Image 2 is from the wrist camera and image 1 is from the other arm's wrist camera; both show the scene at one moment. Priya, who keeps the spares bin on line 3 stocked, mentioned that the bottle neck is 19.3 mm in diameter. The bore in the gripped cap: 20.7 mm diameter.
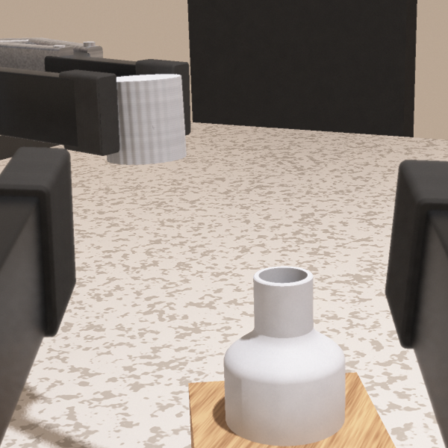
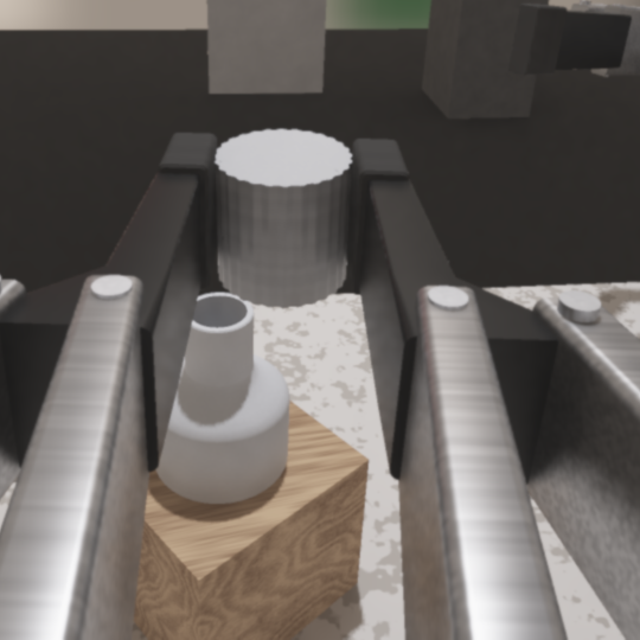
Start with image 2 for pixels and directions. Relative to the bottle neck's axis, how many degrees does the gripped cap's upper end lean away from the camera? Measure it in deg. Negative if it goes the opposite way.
-2.3
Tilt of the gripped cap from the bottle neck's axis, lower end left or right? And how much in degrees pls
right, 0.8°
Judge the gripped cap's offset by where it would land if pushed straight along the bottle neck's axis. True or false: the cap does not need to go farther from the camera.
False
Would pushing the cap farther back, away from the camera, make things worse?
No
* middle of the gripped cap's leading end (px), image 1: [146, 157]
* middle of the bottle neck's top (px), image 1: [283, 275]
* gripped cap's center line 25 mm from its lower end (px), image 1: [140, 79]
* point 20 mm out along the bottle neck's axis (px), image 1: [282, 215]
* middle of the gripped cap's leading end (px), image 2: [282, 271]
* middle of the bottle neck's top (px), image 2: [218, 311]
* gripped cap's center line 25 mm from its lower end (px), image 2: [283, 158]
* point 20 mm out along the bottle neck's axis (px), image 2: [217, 246]
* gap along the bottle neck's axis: 37.3 mm
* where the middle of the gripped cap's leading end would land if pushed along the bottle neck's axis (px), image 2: [279, 414]
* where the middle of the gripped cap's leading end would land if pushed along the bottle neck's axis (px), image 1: [153, 267]
